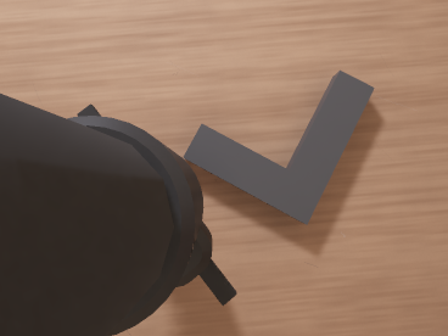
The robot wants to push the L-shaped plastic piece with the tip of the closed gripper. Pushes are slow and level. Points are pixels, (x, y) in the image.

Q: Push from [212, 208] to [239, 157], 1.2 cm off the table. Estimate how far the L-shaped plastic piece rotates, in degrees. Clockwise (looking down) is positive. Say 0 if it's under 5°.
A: 17
